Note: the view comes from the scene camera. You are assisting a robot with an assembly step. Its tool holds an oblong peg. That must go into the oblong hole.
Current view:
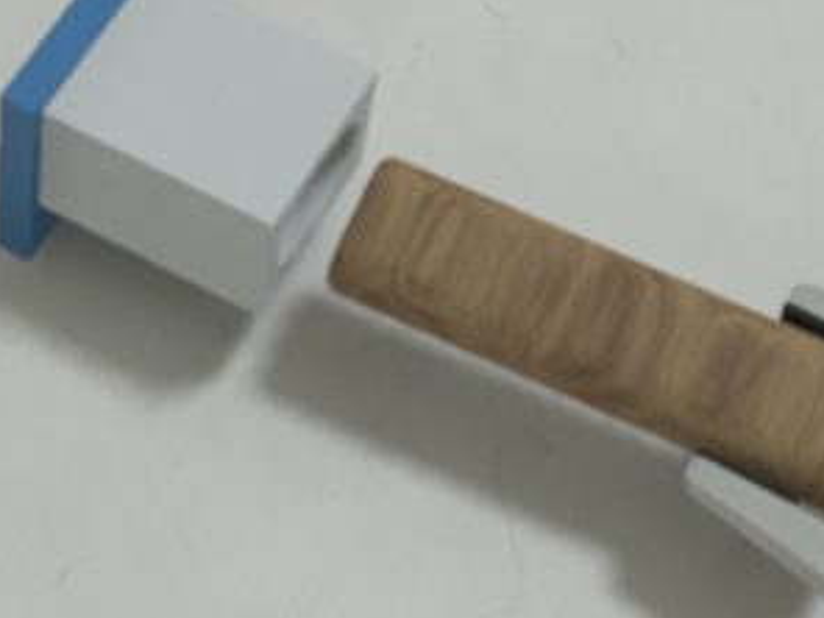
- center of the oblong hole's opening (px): x=318, y=193
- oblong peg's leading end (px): x=355, y=220
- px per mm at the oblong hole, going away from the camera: 1.2
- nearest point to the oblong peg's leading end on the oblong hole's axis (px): x=359, y=213
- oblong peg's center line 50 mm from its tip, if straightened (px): x=627, y=355
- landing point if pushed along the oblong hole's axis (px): x=313, y=200

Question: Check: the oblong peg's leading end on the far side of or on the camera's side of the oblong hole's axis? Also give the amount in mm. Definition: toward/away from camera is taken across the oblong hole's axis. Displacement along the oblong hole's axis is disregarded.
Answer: Can't tell exactly from this view: somewhere between 4 mm to the camera's side and 7 mm to the far side. A closer look or another angle would help.

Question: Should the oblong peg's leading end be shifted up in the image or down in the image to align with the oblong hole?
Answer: up

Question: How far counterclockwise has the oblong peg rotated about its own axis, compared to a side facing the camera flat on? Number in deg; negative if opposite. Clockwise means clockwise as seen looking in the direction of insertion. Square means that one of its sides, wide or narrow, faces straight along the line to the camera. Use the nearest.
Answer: -15.4

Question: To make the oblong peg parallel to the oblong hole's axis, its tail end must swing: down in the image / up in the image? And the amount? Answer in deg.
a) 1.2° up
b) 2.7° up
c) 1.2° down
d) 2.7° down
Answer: d

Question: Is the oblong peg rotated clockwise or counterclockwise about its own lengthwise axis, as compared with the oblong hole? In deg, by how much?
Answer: counterclockwise, 18.7°

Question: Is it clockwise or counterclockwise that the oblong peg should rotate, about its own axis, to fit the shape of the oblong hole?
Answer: clockwise
